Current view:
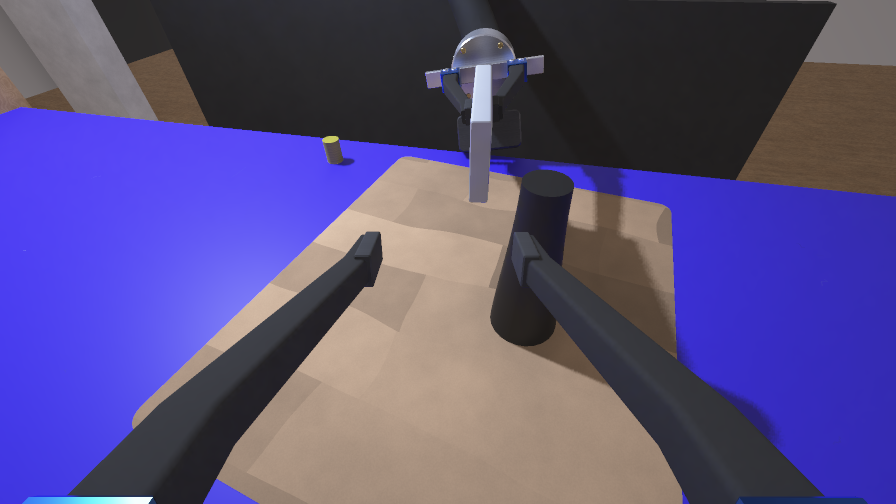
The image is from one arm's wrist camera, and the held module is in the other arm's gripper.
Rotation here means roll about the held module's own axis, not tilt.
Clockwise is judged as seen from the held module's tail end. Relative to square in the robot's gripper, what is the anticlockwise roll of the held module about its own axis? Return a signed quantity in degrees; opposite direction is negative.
+8
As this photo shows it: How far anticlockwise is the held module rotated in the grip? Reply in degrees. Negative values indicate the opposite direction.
-8
